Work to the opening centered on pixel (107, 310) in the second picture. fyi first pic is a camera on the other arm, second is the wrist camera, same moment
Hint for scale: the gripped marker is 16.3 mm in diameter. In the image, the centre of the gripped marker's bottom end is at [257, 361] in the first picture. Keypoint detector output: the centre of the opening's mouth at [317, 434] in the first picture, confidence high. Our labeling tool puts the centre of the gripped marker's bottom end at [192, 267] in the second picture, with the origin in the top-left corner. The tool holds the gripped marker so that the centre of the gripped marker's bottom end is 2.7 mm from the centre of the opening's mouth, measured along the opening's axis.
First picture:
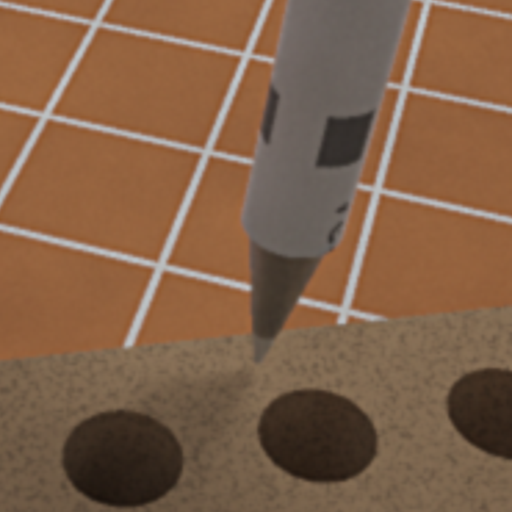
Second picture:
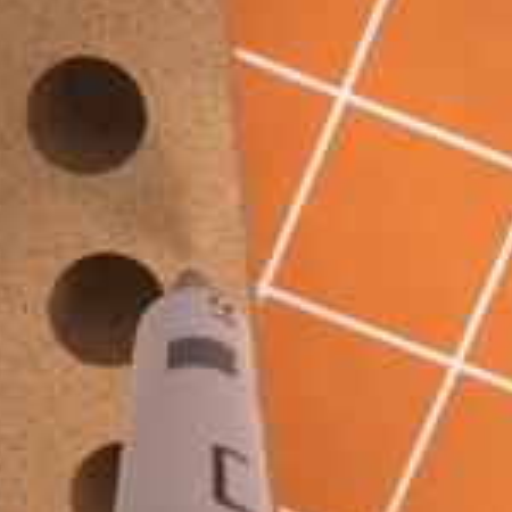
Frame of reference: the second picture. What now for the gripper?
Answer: Tilt the gripped marker's rear end 4.9° left, pivoting on its leading end. Shift the gripped marker 0.0113 m left and 0.0126 m away from the camera. Then push it straight in.
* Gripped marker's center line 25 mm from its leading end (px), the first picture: [285, 251]
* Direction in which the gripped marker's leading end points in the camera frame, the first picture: [-0.07, 0.69, 0.72]
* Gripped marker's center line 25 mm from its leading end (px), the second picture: [192, 326]
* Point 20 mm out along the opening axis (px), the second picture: [89, 353]
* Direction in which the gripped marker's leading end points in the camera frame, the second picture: [-0.08, -0.17, 0.98]
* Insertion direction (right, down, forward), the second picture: [-0.01, -0.11, 0.99]
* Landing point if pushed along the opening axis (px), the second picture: [193, 262]
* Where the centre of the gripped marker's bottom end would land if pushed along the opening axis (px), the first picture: [255, 371]
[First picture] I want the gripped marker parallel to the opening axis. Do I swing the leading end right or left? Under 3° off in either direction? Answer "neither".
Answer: neither
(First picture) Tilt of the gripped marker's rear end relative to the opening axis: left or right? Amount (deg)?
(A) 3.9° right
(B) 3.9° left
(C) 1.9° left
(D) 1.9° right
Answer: D
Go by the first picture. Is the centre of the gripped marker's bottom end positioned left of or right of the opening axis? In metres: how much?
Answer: 0.0128 m left
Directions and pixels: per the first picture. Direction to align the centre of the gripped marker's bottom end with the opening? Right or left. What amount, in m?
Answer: 0.0128 m right
